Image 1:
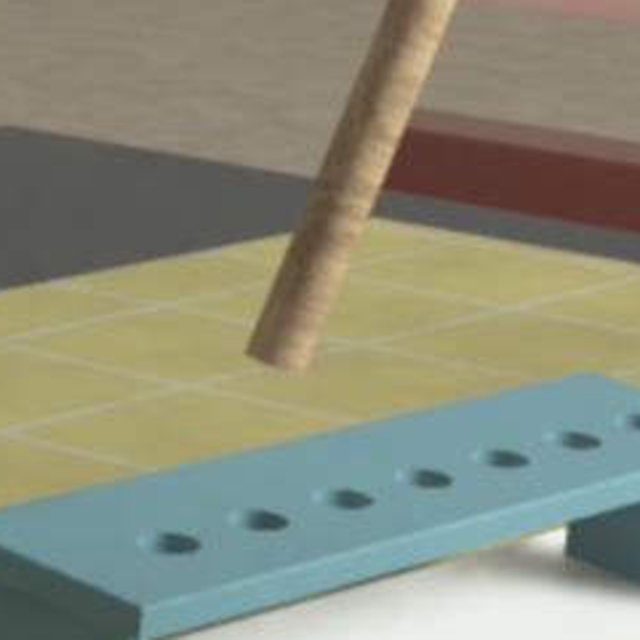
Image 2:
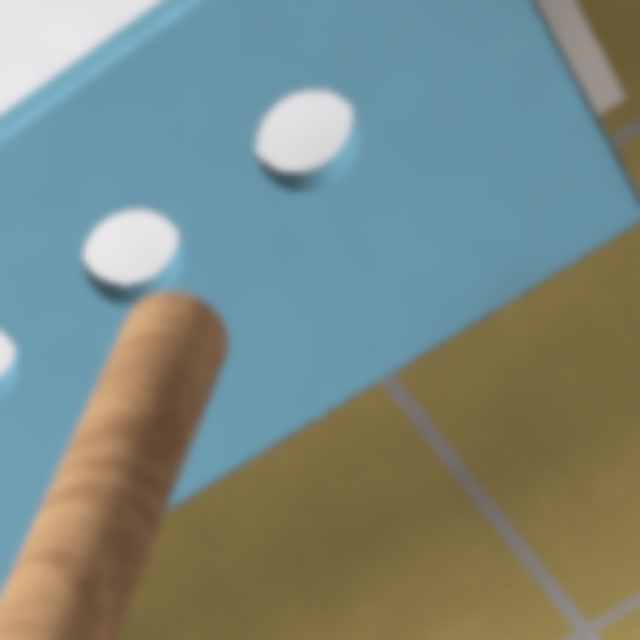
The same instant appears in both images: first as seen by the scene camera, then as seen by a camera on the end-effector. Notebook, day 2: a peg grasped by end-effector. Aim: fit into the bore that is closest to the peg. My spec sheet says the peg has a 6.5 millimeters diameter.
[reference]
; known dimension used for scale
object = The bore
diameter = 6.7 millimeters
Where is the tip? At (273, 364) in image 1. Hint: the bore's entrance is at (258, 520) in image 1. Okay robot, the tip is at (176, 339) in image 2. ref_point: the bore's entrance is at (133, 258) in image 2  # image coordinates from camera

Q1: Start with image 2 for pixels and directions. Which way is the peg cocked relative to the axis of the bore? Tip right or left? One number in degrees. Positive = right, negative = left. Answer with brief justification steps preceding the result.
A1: Tip at (176, 339)
20 mm back along its center line: (94, 532)
If it were straight, that would be at (213, 507)
The difference has a component of 122.4 px left
At about 18.51 px/mm, that's 122.4 / 18.51 = 6.6 mm
Its back end leans asin(6.6 / 20) = 19° that way, so its tip points right
Answer: 19

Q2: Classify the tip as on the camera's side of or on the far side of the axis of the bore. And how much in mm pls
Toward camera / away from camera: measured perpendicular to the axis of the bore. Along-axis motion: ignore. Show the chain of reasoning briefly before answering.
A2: Image 2: tip at (176, 339), bore at (133, 258)
Image 1: tip at (273, 364), bore at (258, 520)
Let g be the gap along the axis, d the offset away from image 2's camera, and s the offset to the right in image 2
s ≈ 1.6 mm
In image 2 it looks 5.2 mm out along the axis: 0.42 g + 0.91 d - 0.01 s = 5.2
In image 1 it looks 16.4 mm out along the axis: 0.95 g + 0.29 d - 0.15 s = 16.4
Solving: g = 18.4 mm, d = -2.7 mm
Answer: 2.7 mm to the camera's side

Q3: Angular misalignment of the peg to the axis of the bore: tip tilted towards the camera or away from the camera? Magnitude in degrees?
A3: 1 deg towards
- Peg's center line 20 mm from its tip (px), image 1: (345, 188)
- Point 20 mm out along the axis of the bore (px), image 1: (276, 342)
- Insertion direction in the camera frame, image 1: [-0.11, 0.95, 0.29]
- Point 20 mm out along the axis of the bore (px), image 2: (161, 398)
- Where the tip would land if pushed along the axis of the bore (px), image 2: (148, 213)
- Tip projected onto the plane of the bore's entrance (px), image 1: (256, 530)
